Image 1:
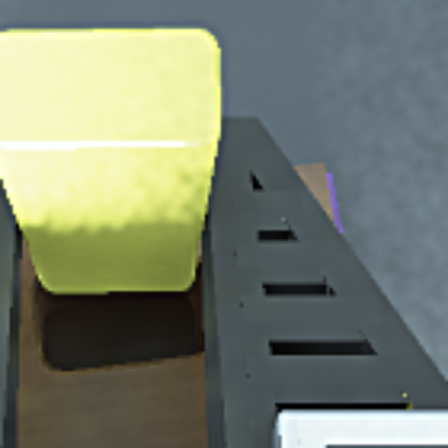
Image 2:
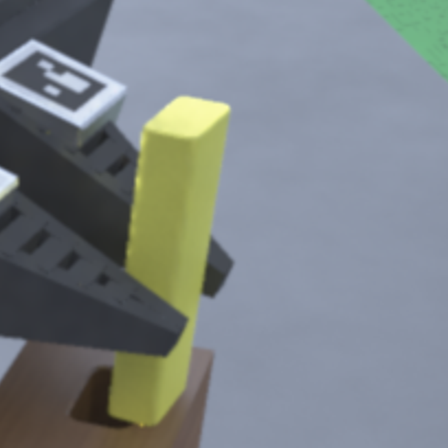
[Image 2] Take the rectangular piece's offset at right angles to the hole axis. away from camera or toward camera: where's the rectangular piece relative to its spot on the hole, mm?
toward camera, 1.0 mm
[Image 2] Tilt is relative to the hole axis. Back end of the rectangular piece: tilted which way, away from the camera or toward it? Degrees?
Away from the camera, 2°
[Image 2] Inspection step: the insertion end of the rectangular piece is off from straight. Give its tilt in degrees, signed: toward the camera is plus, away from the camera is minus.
2°
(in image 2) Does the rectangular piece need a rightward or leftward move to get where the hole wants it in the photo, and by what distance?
Leftward, 5.2 mm
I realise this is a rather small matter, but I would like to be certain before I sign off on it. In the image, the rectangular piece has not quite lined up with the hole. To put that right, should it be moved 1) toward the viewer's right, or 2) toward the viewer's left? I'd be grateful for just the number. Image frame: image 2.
2
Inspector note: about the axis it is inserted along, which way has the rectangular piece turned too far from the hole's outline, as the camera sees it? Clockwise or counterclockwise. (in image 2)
clockwise
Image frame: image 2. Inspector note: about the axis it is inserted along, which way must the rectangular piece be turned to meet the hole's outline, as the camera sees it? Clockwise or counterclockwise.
counterclockwise
